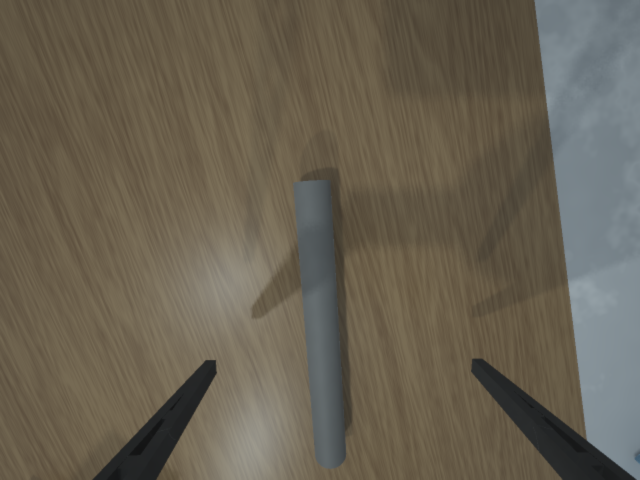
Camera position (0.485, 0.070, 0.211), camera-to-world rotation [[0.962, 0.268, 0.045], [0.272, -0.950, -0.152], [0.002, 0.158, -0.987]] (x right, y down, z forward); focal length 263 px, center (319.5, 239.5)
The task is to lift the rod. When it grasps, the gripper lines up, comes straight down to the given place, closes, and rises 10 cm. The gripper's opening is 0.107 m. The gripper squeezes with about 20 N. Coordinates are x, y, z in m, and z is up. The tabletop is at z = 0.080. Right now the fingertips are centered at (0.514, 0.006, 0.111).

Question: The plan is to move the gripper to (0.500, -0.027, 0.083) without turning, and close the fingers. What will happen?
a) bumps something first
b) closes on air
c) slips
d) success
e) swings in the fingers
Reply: d

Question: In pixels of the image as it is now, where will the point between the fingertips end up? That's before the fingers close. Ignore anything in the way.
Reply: (298, 380)

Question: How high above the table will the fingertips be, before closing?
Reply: 0.003 m

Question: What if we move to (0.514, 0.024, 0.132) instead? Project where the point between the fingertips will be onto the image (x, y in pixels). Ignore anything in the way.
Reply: (366, 357)

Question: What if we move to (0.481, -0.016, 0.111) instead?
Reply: (255, 393)

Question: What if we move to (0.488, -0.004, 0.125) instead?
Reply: (273, 396)

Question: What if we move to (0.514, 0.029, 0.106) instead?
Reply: (358, 311)

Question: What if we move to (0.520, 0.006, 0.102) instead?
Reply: (356, 356)
